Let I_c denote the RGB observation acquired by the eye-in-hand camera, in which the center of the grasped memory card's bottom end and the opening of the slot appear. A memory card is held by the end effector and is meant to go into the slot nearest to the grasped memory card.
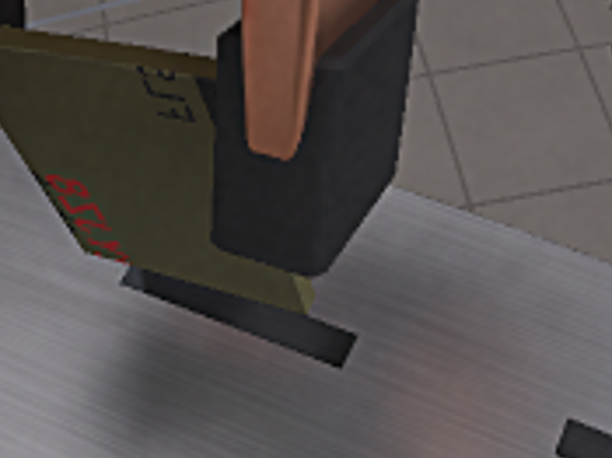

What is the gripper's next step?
Tilt the memory card's back end 4° to the right and 4° toward the viewer, pivoting on its bottom. Turn it 2° clockwise, as seen from its back end. Shift the memory card 3 mm to the right and 1 mm away from the viewer. Then guide it straight in.
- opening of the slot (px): (235, 308)
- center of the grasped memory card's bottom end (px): (195, 273)
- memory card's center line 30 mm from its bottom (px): (84, 63)
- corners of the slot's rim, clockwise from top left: (137, 252), (358, 335), (341, 369), (119, 283)
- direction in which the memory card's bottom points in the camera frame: [0.33, 0.42, 0.84]
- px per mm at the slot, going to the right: 9.7
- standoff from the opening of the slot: 11 mm
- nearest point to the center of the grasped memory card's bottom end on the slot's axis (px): (216, 254)
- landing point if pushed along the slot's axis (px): (215, 325)
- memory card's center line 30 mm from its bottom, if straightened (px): (115, 73)
